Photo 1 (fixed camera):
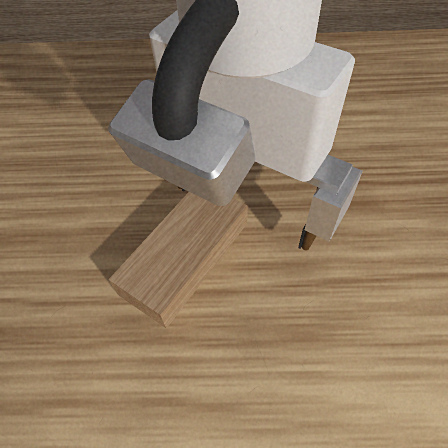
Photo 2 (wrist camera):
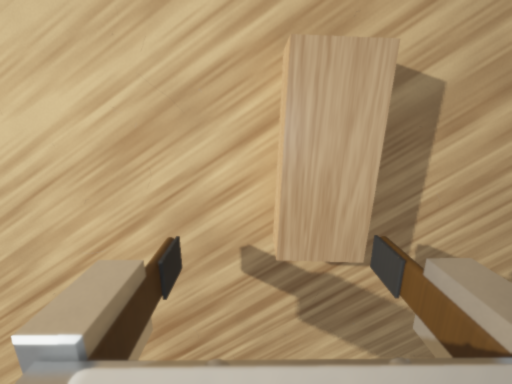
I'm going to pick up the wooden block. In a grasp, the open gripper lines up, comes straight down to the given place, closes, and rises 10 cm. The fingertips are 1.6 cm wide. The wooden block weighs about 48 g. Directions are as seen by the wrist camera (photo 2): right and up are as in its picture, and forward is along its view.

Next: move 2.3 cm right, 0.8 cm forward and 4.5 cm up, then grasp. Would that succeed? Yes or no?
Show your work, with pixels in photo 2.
Open fingertips: (234, 155) and (412, 154)
Their height above the table: 0.2 cm
Way in: clear.
The fingers overlap it by 2.0 cm from their tips.
Width at the pads: 3.9 cm
Once gripped, the pads press on it head-on.
Weight: about 48 g
Center of mass: (324, 158), 0.1 cm horizontally from the middle of where it's gripped
The pads can hold that.
Answer: Yes
